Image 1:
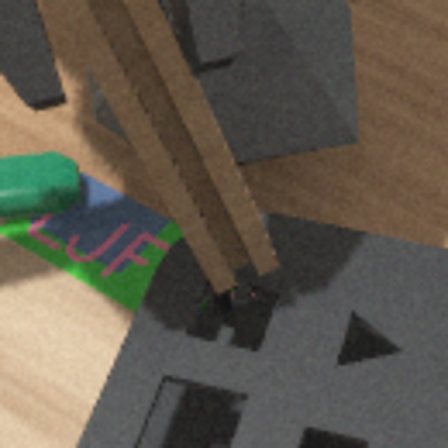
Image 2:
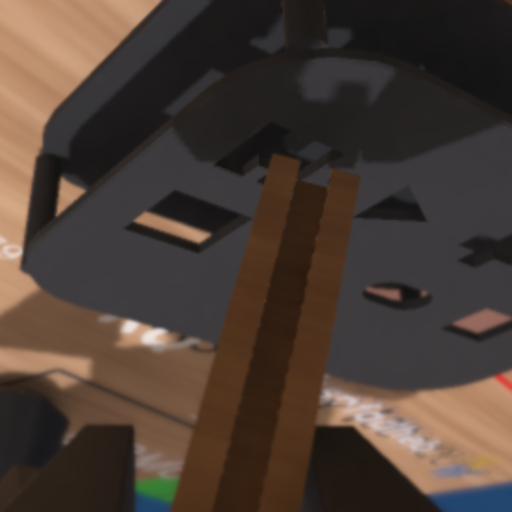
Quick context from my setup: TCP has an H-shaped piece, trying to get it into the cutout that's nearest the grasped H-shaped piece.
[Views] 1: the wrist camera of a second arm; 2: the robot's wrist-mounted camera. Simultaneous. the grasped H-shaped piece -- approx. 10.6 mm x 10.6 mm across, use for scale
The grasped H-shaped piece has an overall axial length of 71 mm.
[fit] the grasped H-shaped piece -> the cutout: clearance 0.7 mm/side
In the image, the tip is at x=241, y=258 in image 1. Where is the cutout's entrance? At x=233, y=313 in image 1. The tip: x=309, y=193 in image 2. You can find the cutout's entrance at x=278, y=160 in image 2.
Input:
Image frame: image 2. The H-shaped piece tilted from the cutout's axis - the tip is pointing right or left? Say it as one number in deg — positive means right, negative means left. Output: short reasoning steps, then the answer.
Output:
Tip at x=309, y=193
30 mm back along its center line: x=256, y=417
If it were straight, that would be at x=330, y=447
The difference has a component of 70.5 px left
At about 10.03 px/mm, that's 70.5 / 10.03 = 7.0 mm
Its back end leans asin(7.0 / 30) = 13° that way, so its tip points right
=> 13
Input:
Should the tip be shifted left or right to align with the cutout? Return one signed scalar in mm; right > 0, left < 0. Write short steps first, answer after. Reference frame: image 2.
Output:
Tip at x=309, y=193, cutout at x=278, y=160
Gap along the axis ≈ 7.5 mm
Pushed straight in, it lands at x=304, y=142
Its miss has a component of 28.0 px right
Scale that way ≈ 7.72 px/mm
Offset = 28.0 / 7.72 = 3.6 mm
=> -3.6
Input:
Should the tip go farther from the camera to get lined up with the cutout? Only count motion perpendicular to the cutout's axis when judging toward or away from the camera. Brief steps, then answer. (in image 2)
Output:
Image 2: tip at x=309, y=193, cutout at x=278, y=160
Image 1: tip at x=241, y=258, cutout at x=233, y=313
Let g be the gap along the axis, d the offset away from image 2's camera, and s the offset to the right in image 2
s ≈ 3.6 mm
In image 2 it looks 4.2 mm out along the axis: 0.84 g + 0.54 d - 0.01 s = 4.2
In image 1 it looks 8.4 mm out along the axis: 0.6 g - 0.75 d + 0.28 s = 8.4
Solving: g = 7.5 mm, d = -3.8 mm
=> Yes
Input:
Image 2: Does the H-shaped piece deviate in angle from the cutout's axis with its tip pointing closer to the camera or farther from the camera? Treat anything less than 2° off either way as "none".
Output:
Farther
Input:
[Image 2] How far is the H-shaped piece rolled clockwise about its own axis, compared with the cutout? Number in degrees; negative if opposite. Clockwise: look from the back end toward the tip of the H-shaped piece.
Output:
-32
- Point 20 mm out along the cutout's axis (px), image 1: x=224, y=227
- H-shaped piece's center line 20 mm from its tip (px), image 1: x=190, y=159
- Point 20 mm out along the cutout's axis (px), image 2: x=286, y=303
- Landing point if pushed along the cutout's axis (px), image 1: x=243, y=288
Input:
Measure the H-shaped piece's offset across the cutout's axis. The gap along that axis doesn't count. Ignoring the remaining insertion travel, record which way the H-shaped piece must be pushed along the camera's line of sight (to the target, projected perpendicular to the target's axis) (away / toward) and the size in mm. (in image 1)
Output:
Toward, 4.9 mm
